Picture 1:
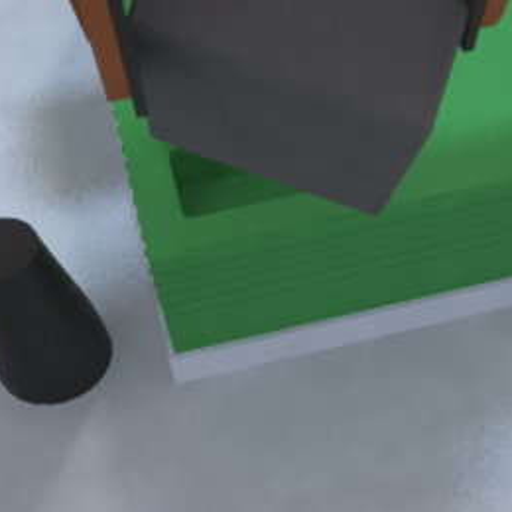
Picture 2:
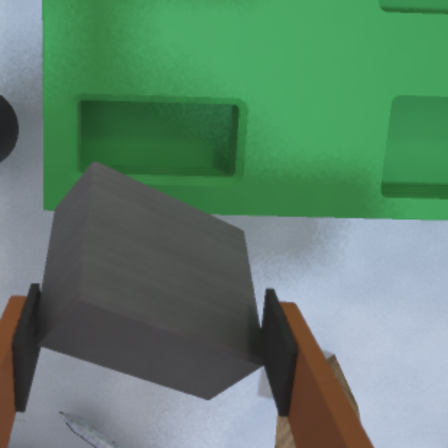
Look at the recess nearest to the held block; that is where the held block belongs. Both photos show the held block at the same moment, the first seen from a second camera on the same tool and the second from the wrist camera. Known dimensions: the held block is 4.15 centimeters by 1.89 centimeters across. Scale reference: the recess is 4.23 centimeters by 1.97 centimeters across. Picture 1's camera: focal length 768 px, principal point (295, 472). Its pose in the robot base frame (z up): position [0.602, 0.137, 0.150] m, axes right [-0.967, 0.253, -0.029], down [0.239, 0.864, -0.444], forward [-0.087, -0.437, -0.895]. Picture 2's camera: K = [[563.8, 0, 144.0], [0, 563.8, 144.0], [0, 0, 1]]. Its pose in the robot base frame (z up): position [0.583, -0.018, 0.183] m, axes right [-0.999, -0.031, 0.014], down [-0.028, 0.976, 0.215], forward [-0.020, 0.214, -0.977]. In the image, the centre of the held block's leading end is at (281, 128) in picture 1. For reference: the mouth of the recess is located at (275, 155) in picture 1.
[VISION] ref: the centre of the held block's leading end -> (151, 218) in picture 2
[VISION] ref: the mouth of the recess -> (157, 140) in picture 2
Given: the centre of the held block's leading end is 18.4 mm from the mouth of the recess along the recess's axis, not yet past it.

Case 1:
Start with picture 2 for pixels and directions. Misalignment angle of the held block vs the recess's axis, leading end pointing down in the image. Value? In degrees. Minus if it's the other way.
-28
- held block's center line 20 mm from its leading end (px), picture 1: (291, 69)
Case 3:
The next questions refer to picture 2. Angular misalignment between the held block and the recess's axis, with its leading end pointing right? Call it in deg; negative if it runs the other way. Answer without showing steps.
1
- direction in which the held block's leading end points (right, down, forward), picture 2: [0.00, -0.65, 0.76]
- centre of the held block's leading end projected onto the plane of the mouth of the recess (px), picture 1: (285, 208)
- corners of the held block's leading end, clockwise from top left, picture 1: (185, 40), (403, 120), (374, 213), (155, 135)
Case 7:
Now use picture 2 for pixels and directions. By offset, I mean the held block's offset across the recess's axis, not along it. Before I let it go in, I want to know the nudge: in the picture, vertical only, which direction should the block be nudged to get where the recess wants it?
Up
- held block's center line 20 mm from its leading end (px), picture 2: (151, 291)
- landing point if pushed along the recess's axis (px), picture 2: (149, 194)
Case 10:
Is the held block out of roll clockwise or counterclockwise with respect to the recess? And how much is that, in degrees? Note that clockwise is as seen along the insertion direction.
31° clockwise
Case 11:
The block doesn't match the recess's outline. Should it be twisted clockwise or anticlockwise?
anticlockwise
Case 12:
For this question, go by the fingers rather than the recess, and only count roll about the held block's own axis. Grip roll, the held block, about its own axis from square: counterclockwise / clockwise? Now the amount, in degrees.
31° clockwise
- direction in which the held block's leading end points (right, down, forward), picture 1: [-0.09, -0.02, 1.00]
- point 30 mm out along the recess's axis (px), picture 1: (266, 9)
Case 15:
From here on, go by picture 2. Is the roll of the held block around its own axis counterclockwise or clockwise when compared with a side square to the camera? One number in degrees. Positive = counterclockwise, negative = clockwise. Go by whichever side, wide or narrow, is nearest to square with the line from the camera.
-34
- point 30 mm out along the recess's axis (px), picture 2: (162, 171)
